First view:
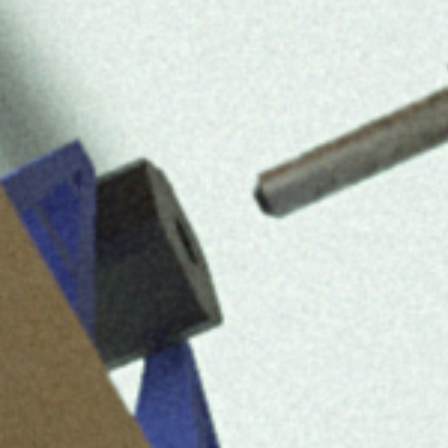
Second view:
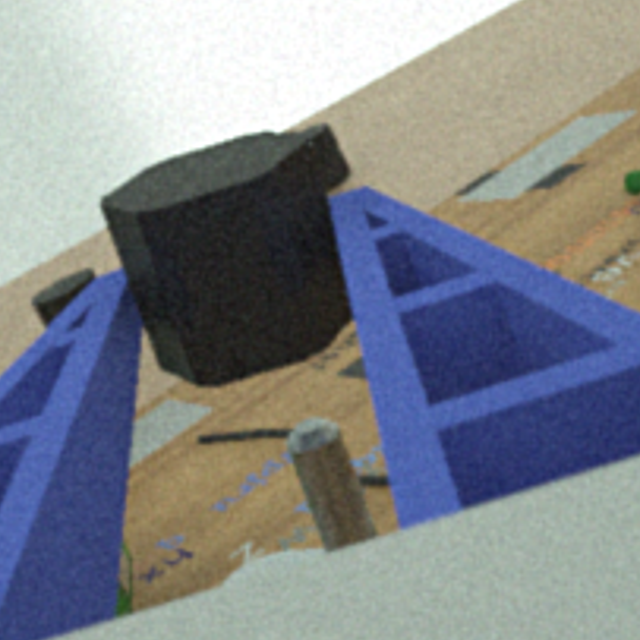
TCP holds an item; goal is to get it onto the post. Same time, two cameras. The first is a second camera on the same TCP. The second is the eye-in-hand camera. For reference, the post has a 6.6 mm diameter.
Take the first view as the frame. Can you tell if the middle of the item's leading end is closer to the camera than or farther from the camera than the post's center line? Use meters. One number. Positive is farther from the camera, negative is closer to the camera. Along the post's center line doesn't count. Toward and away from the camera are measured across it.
0.004

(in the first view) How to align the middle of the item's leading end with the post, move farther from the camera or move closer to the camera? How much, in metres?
0.004 m closer

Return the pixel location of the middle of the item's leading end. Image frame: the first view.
(185, 241)

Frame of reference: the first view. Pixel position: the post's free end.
(256, 201)

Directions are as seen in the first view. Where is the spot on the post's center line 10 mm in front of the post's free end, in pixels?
(185, 234)

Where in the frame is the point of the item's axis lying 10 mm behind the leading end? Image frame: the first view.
(116, 271)

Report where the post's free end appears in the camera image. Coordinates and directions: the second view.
(308, 425)

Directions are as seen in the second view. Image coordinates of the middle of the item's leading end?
(261, 337)

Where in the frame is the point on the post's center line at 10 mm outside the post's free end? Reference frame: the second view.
(281, 349)

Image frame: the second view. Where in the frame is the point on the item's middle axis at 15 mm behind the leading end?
(221, 219)

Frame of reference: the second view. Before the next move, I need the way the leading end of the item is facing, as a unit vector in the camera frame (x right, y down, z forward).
[0.31, 0.91, 0.28]

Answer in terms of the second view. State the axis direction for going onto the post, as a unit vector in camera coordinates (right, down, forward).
[0.33, 0.90, 0.28]

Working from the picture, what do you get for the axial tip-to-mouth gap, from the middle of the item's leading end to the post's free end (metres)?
0.011

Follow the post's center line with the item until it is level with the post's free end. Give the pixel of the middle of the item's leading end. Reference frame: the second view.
(291, 417)

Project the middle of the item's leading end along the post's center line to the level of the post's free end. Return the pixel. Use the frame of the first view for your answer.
(261, 206)

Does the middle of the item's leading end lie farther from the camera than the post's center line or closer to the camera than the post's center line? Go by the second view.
farther
